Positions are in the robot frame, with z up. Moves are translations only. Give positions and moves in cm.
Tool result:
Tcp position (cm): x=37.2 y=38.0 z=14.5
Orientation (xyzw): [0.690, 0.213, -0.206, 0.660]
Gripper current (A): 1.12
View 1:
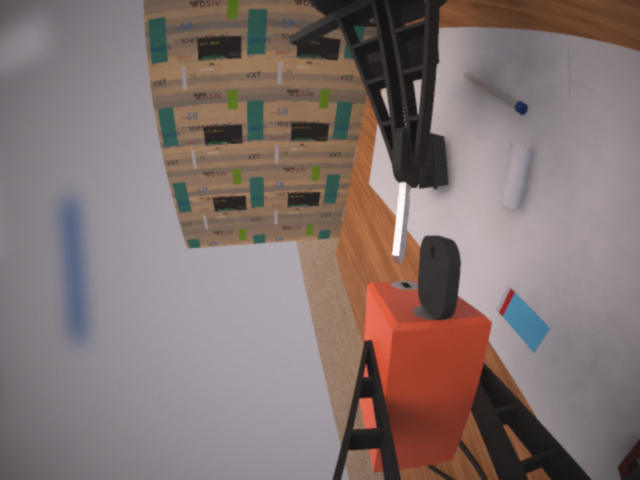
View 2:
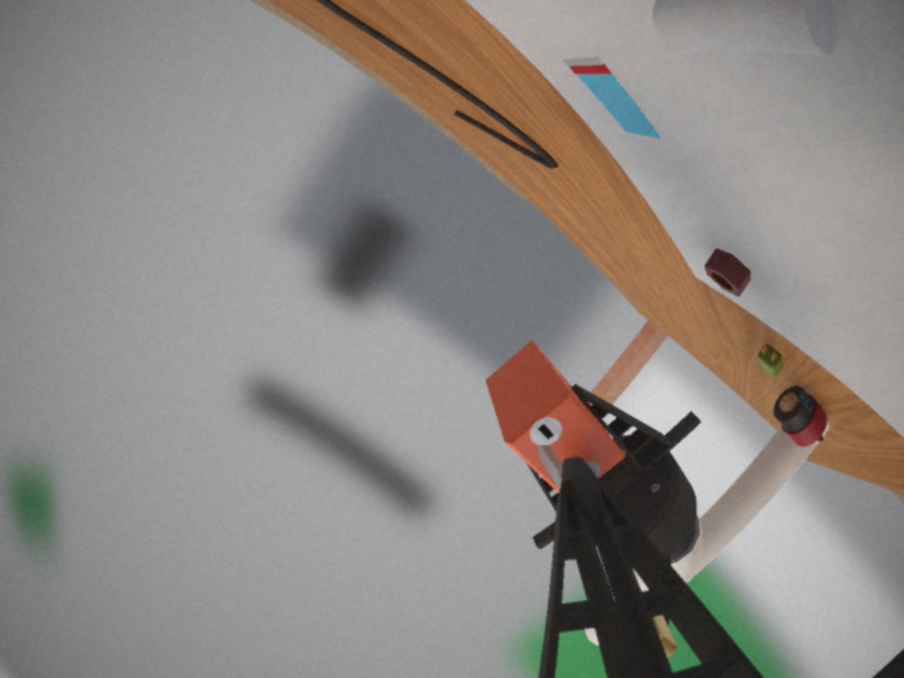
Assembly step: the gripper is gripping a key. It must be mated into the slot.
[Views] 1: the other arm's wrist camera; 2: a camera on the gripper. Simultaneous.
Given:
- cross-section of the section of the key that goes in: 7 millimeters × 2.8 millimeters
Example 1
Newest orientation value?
[0.690, 0.213, -0.206, 0.660]
